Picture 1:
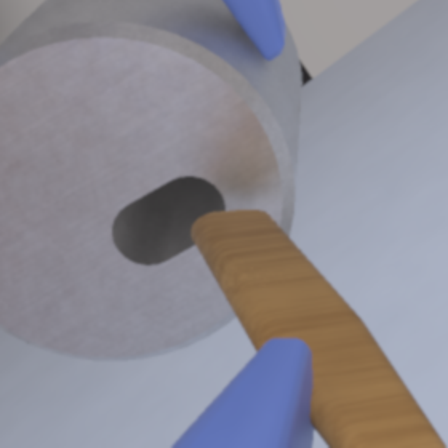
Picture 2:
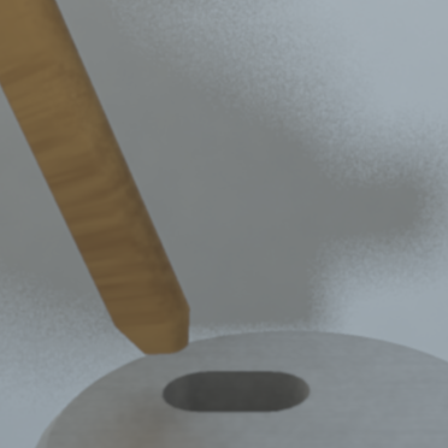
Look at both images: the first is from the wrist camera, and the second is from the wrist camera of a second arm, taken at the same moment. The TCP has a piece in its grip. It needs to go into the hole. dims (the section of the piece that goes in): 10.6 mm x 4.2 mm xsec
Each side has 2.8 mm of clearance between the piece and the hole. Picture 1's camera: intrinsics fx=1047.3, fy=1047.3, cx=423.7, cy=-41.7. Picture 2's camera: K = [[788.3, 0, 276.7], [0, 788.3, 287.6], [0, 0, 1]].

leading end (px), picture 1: (226, 220)
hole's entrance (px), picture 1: (168, 221)
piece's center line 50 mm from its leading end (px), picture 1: (333, 369)
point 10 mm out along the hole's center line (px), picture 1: (157, 257)
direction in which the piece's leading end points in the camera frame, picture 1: [-0.36, -0.03, 0.93]
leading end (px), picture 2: (165, 348)
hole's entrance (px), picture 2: (236, 390)
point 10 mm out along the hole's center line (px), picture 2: (232, 304)
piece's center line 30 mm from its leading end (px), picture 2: (47, 87)
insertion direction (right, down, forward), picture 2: [0.02, 0.94, 0.34]
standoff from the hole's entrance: 3.9 mm
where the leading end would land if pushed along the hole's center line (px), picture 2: (168, 380)
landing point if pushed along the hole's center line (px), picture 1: (229, 207)
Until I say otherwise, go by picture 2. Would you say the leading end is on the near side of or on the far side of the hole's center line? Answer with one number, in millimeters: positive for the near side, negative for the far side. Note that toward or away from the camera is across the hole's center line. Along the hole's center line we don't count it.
-3.8
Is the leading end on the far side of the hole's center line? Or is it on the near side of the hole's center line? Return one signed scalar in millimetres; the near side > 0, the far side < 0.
-3.8
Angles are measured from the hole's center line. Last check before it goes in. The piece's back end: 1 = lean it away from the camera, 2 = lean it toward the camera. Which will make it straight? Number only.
2
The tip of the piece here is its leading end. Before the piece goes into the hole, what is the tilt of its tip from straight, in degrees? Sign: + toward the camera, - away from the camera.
+2°
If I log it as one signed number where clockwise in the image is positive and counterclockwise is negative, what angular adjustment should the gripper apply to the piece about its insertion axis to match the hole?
-31°
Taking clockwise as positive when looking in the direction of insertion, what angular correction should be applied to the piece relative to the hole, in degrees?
-31°
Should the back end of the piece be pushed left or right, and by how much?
Right, 19°
